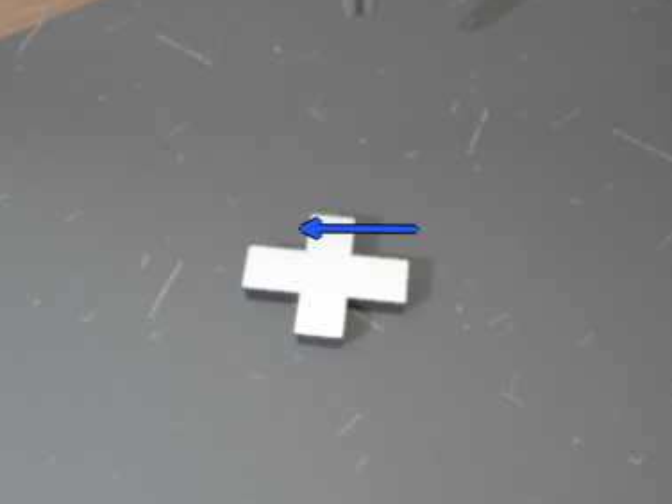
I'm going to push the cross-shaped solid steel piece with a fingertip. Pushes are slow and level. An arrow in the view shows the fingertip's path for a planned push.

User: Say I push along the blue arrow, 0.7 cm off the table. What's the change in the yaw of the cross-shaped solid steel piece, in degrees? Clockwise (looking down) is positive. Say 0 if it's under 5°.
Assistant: -40
